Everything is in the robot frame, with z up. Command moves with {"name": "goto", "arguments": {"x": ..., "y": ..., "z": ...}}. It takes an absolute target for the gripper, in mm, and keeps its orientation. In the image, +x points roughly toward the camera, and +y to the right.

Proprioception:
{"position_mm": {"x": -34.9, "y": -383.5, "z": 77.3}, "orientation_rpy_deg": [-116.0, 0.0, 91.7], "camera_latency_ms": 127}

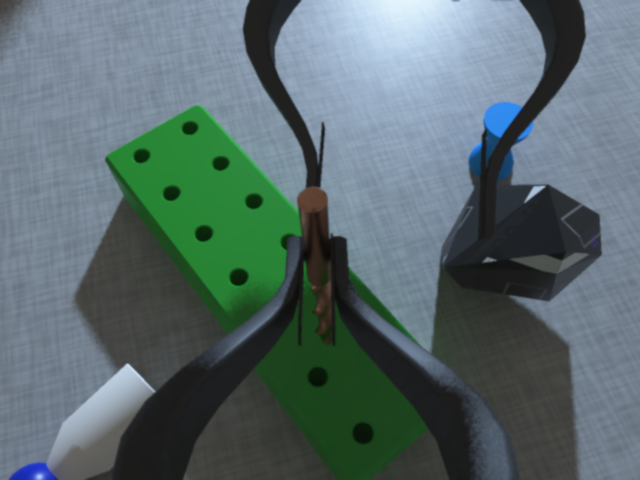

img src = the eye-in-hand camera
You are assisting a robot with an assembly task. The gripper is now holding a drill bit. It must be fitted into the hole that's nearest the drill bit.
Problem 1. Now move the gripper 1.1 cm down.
{"name": "goto", "arguments": {"x": -34.9, "y": -383.5, "z": 66.3}}
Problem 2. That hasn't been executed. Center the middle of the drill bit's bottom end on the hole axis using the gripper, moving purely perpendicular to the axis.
{"name": "goto", "arguments": {"x": -26.3, "y": -385.6, "z": 77.3}}
